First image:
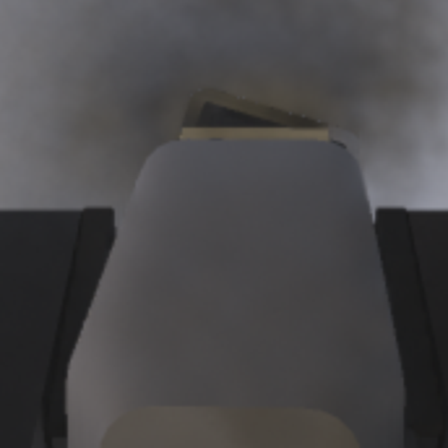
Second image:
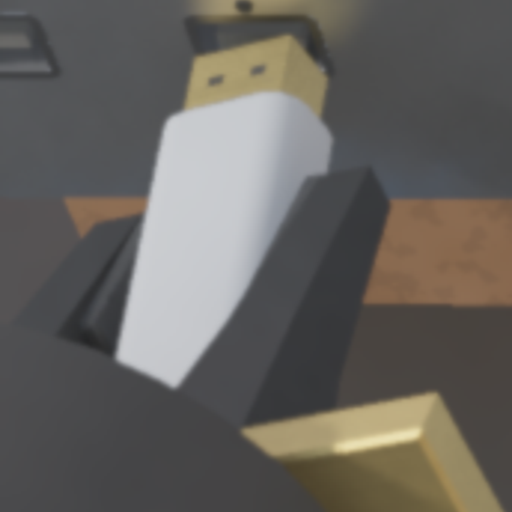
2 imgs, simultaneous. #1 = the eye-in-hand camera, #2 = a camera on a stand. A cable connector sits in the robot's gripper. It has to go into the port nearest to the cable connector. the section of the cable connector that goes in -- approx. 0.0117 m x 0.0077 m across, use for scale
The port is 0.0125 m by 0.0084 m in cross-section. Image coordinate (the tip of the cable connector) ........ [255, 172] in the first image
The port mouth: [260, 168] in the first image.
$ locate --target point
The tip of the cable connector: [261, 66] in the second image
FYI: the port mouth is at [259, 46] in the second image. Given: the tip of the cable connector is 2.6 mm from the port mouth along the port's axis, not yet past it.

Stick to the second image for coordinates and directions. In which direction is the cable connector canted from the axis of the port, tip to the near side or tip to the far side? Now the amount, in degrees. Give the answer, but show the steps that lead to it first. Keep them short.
If it were straight, the cable connector would be seen about 52° from end-on
It's seen about 51° from end-on
Its back end leans 52 - 51 = 1° to the near side, so its tip points to the far side
So: Far side, 1 degree
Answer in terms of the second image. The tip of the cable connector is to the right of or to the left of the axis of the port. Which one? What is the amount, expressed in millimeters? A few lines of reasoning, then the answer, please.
Tip at [261, 66], port at [259, 46]
Gap along the axis ≈ 2.6 mm
Pushed straight in, it lands at [265, 48]
Its miss has a component of 6.5 px right
Scale that way ≈ 9.51 px/mm
Offset = 6.5 / 9.51 = 0.7 mm
So: Right, 0.7 mm
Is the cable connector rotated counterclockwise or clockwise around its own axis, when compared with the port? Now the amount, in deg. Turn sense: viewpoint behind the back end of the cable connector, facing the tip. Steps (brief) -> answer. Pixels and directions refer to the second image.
Across its tip, its midline runs from [214, 78] to [309, 55]
Matched to the port, that would run from [207, 68] to [315, 65]
So it's rolled about 18° counterclockwise
So: Counterclockwise, 18 degrees
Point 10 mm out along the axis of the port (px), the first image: [262, 207]
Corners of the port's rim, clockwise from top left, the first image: [204, 100], [347, 144], [315, 235], [174, 193]
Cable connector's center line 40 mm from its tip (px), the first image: [236, 401]
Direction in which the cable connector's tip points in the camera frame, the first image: [0.03, -0.23, 0.97]
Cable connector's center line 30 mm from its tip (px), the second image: [219, 287]
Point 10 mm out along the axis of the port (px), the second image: [243, 118]
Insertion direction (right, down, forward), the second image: [0.03, -0.81, 0.59]
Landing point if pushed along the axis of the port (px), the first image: [254, 163]
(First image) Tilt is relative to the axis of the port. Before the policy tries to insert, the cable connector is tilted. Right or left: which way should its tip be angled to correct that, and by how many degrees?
Left, 2 degrees
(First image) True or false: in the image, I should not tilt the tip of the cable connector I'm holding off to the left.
False
